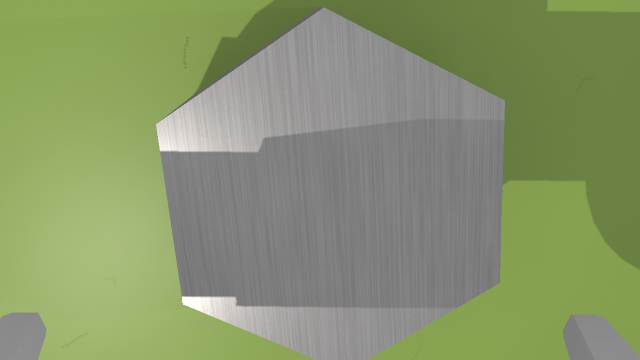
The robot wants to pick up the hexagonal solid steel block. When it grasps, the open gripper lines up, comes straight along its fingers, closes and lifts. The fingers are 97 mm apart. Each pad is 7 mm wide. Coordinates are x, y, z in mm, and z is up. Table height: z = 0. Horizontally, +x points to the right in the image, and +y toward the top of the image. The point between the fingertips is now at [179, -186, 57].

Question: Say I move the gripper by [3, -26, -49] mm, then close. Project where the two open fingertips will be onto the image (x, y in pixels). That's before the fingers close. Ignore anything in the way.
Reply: [143, 311] and [492, 312]

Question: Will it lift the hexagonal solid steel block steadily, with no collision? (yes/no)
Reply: no

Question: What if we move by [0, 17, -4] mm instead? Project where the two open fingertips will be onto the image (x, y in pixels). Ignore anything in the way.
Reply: [40, 227] and [568, 231]

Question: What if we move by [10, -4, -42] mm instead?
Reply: [156, 246] and [534, 248]

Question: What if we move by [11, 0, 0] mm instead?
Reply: [103, 320] and [625, 322]
